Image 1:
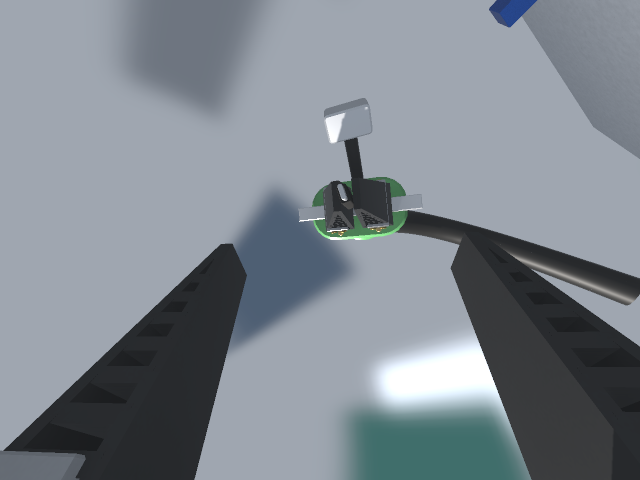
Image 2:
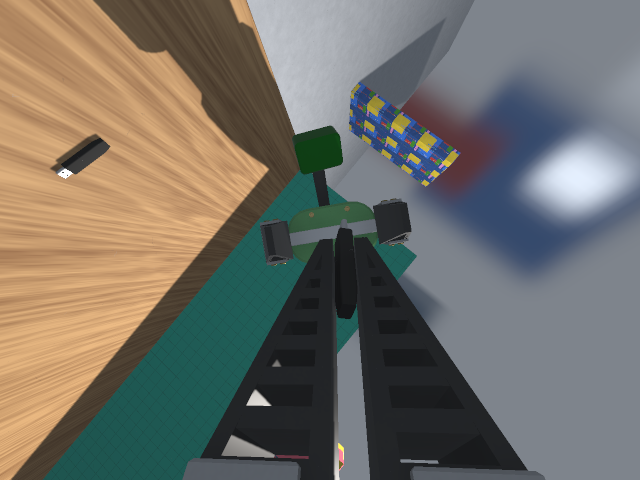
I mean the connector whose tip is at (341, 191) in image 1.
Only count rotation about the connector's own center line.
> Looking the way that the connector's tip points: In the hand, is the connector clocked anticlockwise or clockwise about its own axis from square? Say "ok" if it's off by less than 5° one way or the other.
clockwise
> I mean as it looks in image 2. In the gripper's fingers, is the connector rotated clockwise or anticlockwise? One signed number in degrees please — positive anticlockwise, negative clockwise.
-14
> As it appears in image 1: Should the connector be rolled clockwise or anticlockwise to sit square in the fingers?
clockwise
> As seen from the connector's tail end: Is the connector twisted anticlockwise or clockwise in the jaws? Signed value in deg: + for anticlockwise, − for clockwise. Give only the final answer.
-14
